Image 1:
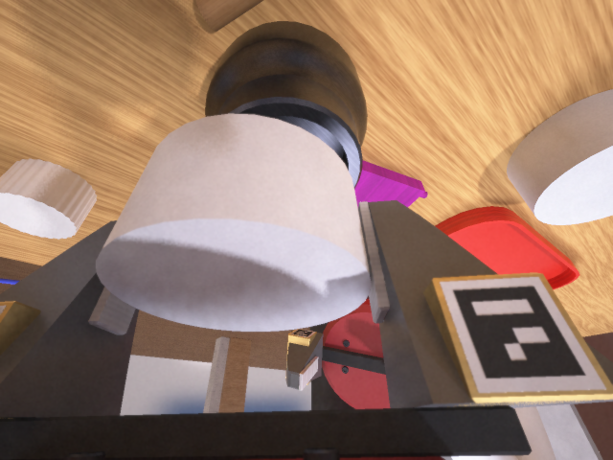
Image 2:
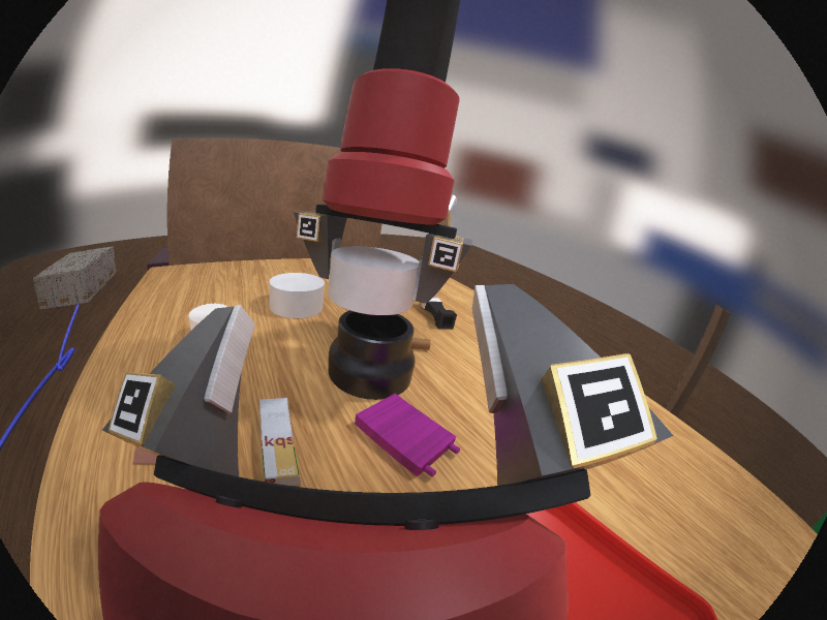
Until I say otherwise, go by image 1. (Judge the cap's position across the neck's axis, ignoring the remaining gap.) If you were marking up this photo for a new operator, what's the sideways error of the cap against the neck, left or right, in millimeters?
Left, 8.5 mm
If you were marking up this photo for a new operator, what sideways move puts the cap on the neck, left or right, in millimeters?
Right, 8.5 mm
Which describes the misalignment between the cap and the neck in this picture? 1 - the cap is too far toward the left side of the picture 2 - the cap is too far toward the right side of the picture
1
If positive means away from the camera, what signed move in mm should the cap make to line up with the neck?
+1.0 mm
